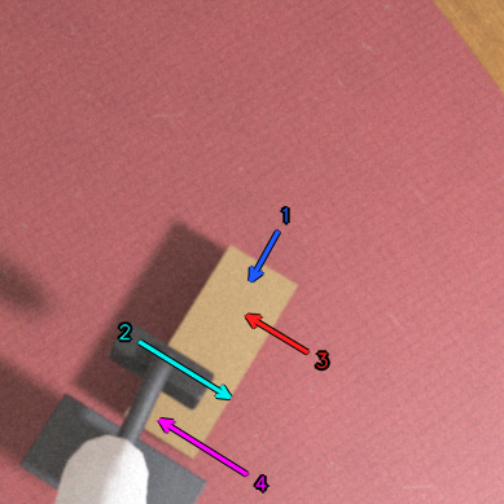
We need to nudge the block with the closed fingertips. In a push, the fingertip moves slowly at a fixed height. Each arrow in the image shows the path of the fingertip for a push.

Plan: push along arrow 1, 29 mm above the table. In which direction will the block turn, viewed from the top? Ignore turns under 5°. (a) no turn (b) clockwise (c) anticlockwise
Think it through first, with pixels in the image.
The push goes from (277, 232) to (251, 279).
In the image, it goes mostly down.
The center of mass is at (211, 352).
The push's line passes through the center of mass.
Pushing down, through the center of mass, slides it with almost no turn.
Answer: a
